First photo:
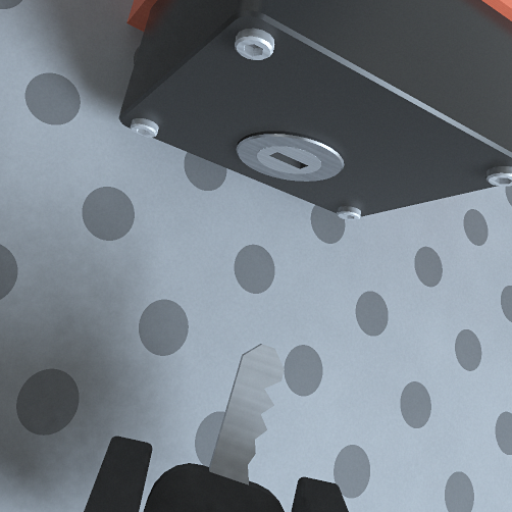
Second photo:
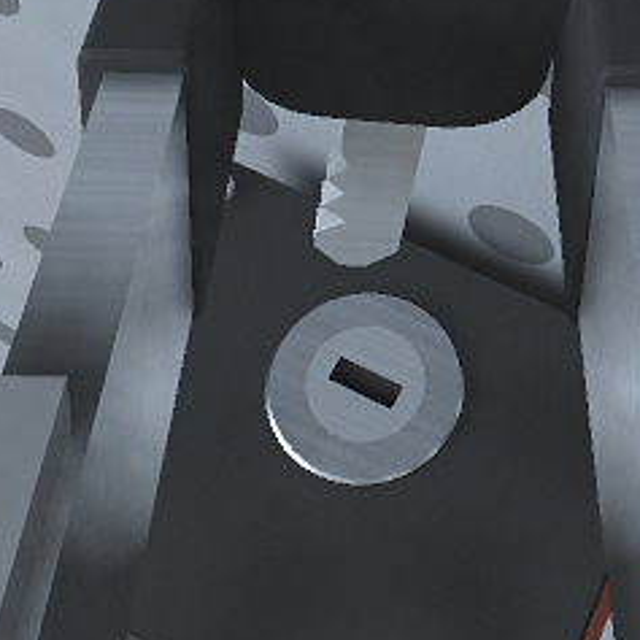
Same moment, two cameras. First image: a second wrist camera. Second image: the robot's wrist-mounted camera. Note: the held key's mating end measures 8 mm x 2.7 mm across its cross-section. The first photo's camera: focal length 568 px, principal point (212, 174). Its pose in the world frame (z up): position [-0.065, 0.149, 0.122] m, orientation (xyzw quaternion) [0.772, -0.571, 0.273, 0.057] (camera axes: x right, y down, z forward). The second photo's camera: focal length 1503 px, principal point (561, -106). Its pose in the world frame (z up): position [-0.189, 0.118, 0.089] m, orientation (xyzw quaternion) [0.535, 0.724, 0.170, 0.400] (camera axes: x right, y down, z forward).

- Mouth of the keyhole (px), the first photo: (288, 160)
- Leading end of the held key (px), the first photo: (267, 345)
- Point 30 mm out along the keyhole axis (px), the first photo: (266, 297)
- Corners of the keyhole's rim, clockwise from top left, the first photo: (268, 155), (277, 151), (308, 165), (299, 169)
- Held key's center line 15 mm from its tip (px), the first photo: (244, 428)
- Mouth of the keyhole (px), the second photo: (365, 382)
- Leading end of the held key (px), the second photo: (352, 253)
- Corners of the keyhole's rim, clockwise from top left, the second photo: (340, 356), (403, 386), (391, 410), (327, 379)
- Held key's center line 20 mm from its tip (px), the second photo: (377, 128)
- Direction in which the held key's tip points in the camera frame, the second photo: [-0.20, 0.71, 0.67]
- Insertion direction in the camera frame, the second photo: [-0.11, 0.64, 0.76]
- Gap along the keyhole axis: 39 mm
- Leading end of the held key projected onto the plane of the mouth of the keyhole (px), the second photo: (352, 407)
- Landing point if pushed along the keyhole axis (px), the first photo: (298, 156)
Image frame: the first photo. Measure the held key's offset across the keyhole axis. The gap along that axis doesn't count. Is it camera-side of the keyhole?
Yes.
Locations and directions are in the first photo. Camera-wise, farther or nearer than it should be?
Nearer
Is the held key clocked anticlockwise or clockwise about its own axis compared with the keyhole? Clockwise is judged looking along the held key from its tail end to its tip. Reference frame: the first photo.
Anticlockwise
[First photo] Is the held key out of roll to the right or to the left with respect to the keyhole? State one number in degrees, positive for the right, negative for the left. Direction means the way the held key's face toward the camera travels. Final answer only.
-25.4
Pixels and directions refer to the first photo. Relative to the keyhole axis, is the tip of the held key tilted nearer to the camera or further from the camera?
Nearer
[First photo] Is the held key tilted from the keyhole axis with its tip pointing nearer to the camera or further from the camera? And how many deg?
5.3° nearer
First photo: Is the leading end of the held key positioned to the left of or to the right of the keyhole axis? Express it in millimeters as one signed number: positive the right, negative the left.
2
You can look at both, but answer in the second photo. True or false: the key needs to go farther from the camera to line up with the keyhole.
True
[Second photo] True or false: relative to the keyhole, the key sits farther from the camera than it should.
False
